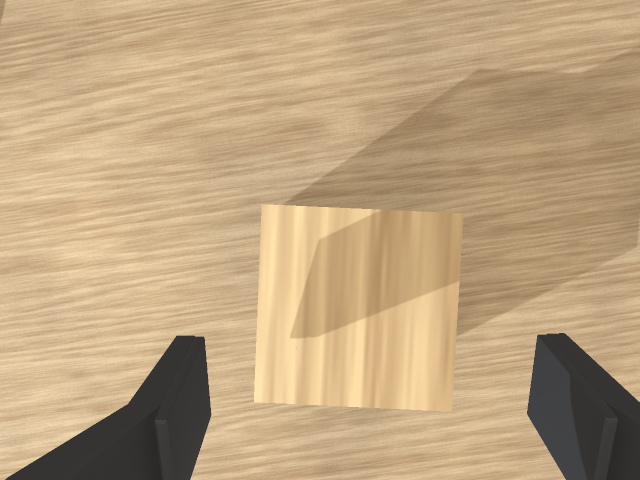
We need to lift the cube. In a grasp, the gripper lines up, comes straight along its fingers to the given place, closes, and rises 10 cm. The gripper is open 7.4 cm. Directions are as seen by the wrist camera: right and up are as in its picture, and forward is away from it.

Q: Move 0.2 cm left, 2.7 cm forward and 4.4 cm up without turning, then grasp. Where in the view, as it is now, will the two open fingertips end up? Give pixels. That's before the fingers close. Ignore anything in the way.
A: (221, 196) and (483, 194)

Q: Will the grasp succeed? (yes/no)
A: yes

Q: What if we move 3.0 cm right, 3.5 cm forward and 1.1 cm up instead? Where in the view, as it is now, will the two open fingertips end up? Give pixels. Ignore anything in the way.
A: (334, 307) and (584, 306)

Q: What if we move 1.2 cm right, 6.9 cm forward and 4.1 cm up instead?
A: (283, 213) and (487, 212)

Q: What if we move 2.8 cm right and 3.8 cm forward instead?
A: (329, 343) and (574, 341)

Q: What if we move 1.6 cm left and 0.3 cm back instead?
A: (135, 380) and (466, 378)
